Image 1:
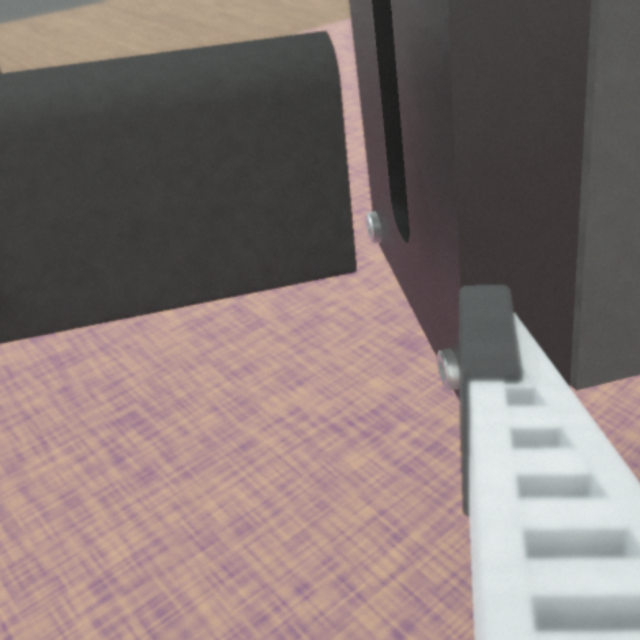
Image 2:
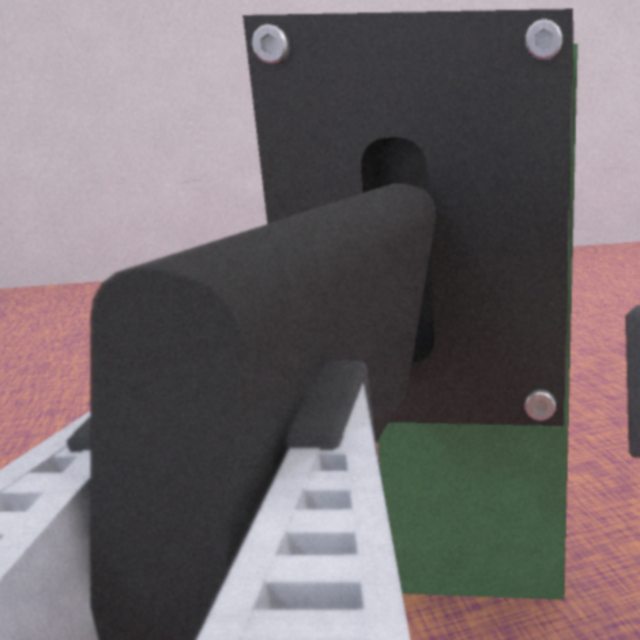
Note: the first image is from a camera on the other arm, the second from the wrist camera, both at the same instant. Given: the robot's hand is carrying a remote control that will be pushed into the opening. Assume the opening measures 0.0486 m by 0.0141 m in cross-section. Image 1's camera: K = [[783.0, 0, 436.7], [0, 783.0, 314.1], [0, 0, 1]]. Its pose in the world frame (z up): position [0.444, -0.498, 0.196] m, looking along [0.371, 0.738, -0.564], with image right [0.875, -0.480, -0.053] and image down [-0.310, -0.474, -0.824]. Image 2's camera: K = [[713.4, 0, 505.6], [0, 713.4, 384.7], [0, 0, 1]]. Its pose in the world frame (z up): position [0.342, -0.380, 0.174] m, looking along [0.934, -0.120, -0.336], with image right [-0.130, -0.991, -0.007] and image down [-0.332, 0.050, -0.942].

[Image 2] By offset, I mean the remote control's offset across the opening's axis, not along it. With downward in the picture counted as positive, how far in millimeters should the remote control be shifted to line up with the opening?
-7 mm
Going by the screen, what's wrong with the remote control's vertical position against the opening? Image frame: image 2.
It's low
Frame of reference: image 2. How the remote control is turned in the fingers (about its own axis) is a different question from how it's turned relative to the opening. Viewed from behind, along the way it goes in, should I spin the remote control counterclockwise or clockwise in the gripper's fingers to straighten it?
counterclockwise
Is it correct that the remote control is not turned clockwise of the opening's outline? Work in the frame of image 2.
No
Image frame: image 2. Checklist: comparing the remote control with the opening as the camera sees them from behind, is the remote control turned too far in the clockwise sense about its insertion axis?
Yes
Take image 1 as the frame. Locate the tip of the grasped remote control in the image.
x=342, y=163
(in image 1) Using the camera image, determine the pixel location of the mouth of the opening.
x=390, y=113
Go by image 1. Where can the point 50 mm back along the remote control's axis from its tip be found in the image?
x=40, y=214
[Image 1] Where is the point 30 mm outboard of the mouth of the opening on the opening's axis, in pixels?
x=215, y=141
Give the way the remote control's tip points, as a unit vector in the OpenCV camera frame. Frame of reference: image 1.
[0.95, -0.21, 0.21]
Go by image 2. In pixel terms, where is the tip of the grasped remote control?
x=391, y=300
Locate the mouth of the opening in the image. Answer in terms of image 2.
x=399, y=256
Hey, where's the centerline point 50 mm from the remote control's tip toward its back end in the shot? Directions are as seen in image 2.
x=312, y=379
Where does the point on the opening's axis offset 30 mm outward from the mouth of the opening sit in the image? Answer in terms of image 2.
x=362, y=284
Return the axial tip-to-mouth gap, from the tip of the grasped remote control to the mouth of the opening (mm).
10 mm
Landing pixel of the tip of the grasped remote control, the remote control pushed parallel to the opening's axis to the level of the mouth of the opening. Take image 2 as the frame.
x=401, y=290
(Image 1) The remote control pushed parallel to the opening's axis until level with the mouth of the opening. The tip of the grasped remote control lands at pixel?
x=394, y=154
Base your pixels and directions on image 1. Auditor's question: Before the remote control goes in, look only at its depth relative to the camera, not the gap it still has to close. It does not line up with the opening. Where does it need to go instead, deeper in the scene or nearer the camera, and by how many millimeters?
Nearer the camera, 3 mm
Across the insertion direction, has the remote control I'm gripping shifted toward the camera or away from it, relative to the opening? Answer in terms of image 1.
It has shifted away from the camera.
